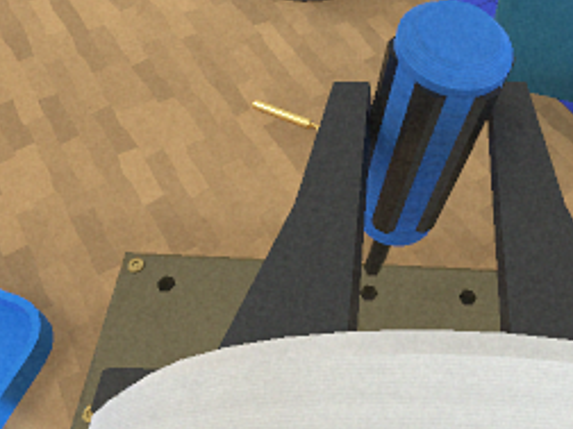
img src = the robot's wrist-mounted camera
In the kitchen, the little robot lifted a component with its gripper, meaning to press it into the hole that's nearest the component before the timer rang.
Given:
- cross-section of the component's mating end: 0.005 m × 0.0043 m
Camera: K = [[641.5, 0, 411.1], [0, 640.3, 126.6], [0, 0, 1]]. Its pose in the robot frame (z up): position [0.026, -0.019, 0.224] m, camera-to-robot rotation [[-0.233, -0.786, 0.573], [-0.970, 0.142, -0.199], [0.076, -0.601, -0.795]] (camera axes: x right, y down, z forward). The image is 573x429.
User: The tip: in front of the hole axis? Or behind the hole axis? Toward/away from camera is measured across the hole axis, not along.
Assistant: in front

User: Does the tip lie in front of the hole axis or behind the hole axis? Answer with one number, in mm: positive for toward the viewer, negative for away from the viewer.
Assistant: 3

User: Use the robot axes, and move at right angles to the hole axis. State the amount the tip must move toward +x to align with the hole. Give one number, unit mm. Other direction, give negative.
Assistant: 3

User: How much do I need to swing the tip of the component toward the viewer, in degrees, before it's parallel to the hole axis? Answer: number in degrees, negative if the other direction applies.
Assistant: 1.2

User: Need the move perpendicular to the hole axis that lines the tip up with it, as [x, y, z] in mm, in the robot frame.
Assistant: [2.9, -0.1, 0.0]

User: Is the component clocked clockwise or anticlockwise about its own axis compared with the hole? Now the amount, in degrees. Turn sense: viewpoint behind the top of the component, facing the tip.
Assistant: Unclear from this view: somewhere between 28.0° clockwise and 7.0° anticlockwise. I'd look again from closer, or from another side.

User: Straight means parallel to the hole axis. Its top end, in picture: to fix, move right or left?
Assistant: left

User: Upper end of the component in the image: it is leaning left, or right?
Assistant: right

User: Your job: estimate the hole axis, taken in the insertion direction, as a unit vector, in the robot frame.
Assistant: [0.00, 0.00, -1.00]

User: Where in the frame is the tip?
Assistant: [372, 268]

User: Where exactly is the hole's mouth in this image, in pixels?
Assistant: [368, 292]

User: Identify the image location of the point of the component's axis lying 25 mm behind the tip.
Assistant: [386, 229]

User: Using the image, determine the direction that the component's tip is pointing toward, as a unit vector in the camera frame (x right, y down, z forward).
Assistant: [-0.19, 0.57, 0.80]

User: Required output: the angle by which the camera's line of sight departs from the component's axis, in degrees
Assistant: 24.3°

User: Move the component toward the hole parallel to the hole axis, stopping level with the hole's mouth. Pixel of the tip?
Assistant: [370, 301]

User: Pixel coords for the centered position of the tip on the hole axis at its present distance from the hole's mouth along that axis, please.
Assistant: [370, 259]
